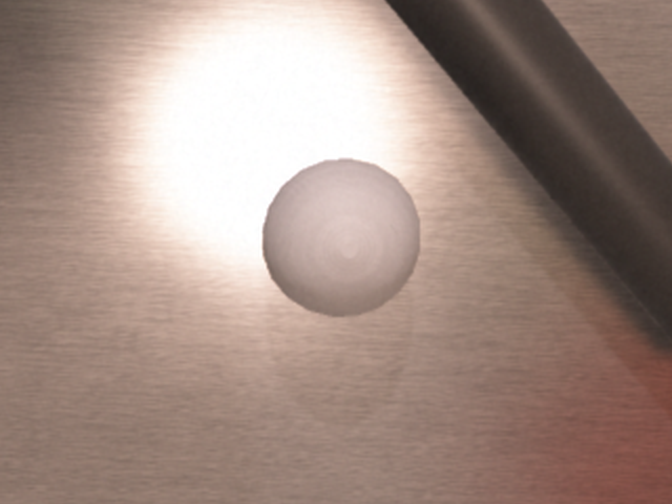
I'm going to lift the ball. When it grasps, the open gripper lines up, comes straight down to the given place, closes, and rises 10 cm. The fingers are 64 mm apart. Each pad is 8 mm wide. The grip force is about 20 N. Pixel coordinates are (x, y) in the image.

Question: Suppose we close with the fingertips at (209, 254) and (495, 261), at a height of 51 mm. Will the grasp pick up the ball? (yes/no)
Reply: no
